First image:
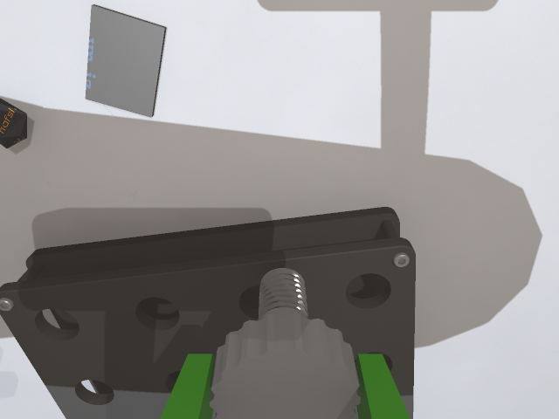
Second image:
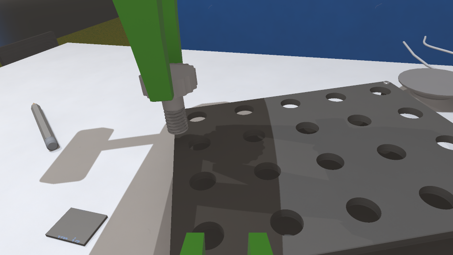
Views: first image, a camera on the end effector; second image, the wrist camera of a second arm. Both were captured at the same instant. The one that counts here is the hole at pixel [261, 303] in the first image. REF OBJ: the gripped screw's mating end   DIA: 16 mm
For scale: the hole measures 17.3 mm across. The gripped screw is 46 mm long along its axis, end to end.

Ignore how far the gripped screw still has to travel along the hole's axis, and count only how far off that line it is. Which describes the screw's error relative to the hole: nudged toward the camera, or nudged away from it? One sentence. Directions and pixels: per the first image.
It's nudged toward the camera.
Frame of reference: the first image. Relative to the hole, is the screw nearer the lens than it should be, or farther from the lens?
Nearer
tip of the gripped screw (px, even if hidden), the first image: (282, 284)
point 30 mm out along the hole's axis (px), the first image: (256, 366)
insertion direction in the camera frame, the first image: [0.00, -0.48, 0.88]
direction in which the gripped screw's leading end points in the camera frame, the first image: [-0.03, -0.49, 0.87]
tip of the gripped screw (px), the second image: (178, 129)
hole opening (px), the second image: (199, 143)
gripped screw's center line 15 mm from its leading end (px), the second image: (174, 112)
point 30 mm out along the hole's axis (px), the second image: (193, 108)
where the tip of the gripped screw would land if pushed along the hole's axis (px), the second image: (180, 138)
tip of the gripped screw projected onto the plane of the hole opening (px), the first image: (282, 270)
